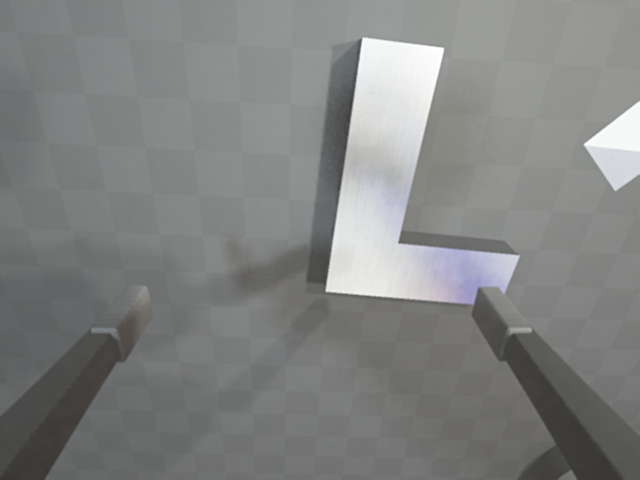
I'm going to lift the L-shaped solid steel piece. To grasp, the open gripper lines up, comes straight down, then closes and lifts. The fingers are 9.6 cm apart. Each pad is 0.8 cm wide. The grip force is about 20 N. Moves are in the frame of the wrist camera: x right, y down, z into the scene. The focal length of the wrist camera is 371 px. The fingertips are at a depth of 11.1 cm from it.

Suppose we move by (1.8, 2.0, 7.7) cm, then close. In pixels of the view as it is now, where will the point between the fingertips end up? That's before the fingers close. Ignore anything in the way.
(351, 316)

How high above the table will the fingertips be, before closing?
1.0 cm

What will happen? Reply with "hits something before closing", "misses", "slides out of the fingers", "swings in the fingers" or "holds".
misses
